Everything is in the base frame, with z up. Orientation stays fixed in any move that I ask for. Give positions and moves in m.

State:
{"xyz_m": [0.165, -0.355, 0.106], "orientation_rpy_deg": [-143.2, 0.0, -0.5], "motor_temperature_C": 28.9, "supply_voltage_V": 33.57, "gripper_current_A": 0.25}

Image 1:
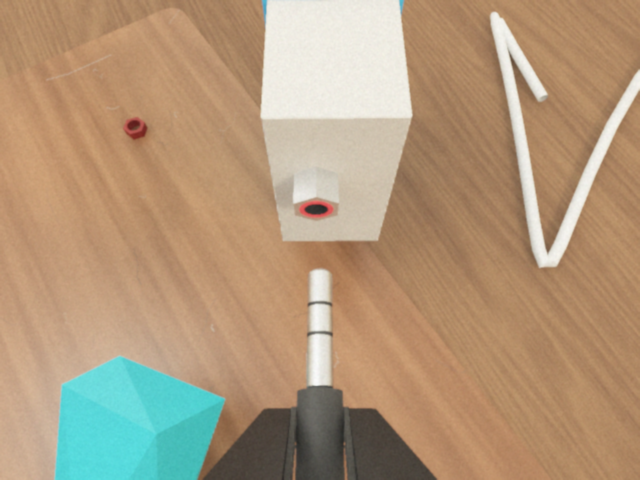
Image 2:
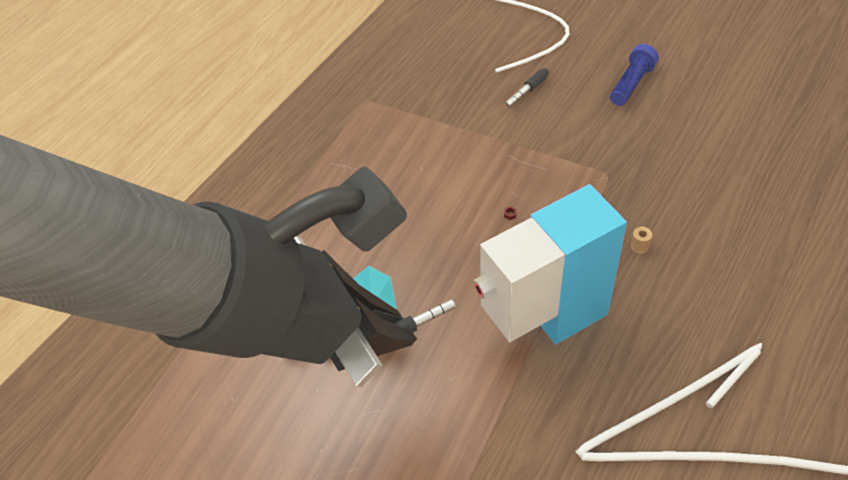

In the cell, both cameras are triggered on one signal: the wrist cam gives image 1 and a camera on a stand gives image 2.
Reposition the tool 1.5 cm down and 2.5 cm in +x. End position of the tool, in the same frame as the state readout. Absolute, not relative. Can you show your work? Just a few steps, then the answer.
Now at [0.165, -0.355, 0.106]
Move by [0.025, 0.000, -0.015]
x: 0.165 + 0.025 = 0.190
y: -0.355 + 0.000 = -0.355
z: 0.106 - 0.015 = 0.091
So: [0.190, -0.355, 0.091]
